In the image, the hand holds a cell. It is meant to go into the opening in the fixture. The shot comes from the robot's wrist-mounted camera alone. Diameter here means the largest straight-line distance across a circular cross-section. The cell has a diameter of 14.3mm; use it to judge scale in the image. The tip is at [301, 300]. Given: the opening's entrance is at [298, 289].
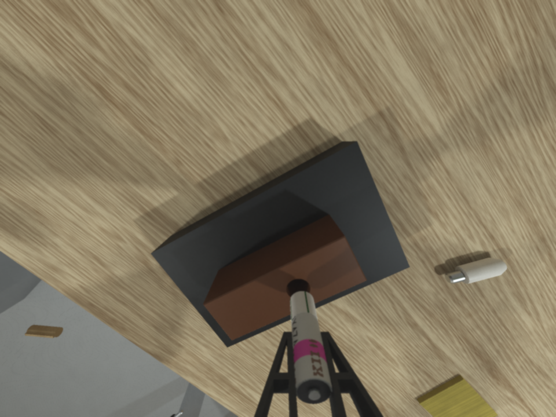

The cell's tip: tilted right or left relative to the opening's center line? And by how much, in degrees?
Right, 1 degree
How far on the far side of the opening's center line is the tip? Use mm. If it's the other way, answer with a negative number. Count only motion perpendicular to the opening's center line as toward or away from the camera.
0.6
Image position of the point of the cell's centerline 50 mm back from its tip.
[313, 392]
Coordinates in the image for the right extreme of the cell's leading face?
[313, 299]
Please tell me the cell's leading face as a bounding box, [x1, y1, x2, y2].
[290, 290, 313, 310]
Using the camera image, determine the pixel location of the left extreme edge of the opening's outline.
[286, 290]
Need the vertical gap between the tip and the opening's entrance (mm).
10.1 mm
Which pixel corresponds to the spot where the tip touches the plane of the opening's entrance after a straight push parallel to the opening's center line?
[300, 289]
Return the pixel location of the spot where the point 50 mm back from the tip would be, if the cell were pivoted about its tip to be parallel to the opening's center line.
[316, 392]
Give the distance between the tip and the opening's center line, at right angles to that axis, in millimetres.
1.2 mm
